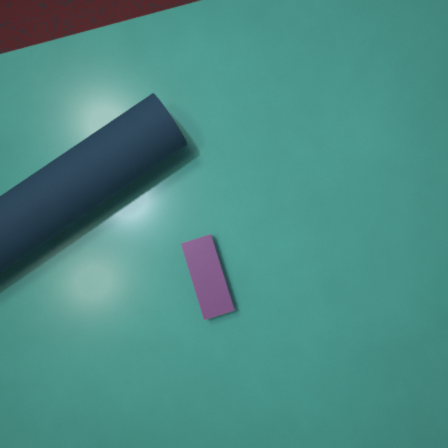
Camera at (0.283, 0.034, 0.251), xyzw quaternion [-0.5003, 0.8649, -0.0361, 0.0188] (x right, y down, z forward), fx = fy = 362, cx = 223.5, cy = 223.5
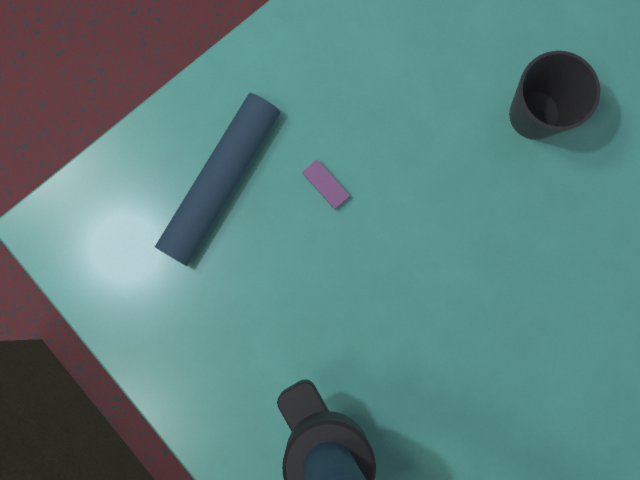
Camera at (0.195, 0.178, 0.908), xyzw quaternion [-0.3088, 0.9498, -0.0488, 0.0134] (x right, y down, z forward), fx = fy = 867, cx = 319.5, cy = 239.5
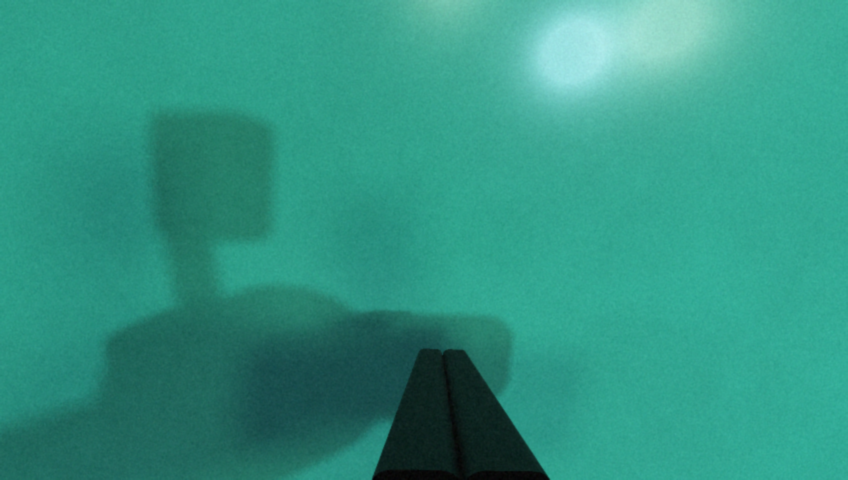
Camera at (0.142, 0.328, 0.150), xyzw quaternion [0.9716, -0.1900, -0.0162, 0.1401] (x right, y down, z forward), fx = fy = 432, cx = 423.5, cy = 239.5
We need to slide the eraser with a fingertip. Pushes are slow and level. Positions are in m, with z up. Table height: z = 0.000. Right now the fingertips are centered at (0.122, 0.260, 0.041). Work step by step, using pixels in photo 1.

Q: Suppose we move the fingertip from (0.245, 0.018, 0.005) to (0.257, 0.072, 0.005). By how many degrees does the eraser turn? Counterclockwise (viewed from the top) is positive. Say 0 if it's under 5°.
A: Center of mass: (207, 276)
Path: (271, 290) to (192, 315)
Looking along the push, its line passes 0.022 m left of the center of mass.
Pushing on the left turns it clockwise.
Answer: -56
